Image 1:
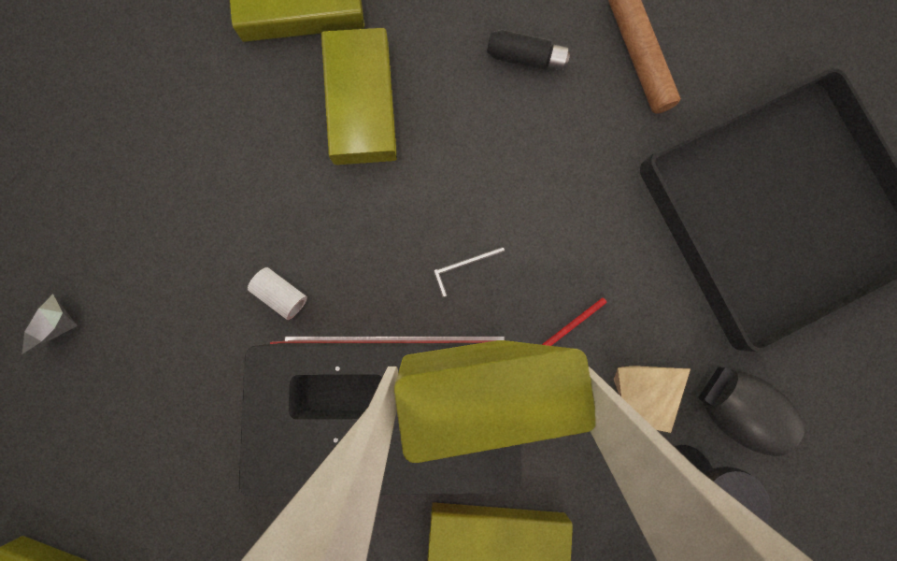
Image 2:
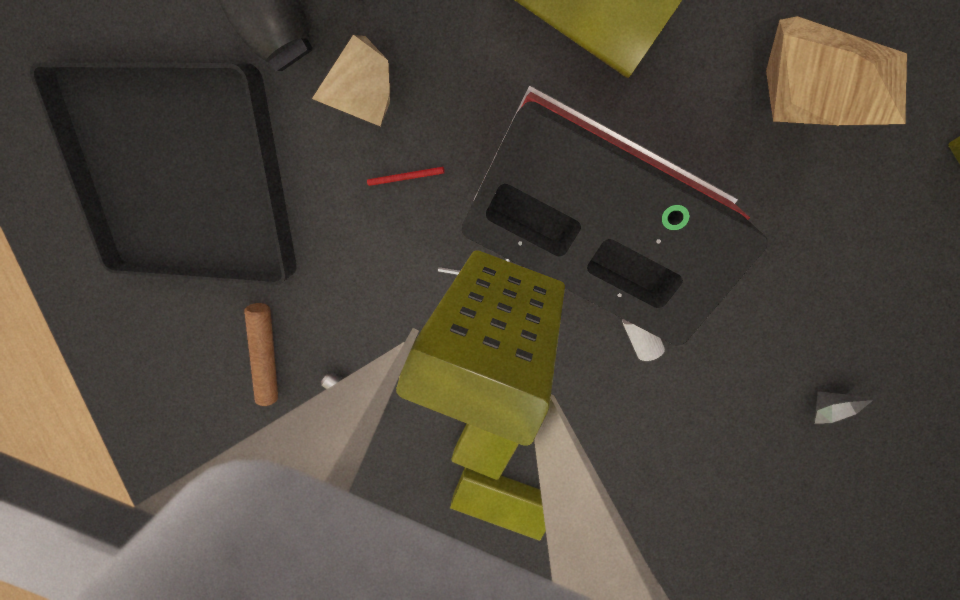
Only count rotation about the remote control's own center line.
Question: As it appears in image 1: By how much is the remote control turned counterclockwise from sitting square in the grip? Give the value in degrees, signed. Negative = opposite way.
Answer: +9
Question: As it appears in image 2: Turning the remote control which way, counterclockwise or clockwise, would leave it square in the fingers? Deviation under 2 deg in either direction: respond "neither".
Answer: Clockwise
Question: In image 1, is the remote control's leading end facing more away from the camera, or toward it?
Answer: Away
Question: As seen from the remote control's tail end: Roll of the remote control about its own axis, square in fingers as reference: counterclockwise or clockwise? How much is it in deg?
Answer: Counterclockwise, 9 deg
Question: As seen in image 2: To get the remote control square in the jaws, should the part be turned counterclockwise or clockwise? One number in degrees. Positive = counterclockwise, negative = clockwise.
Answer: -9
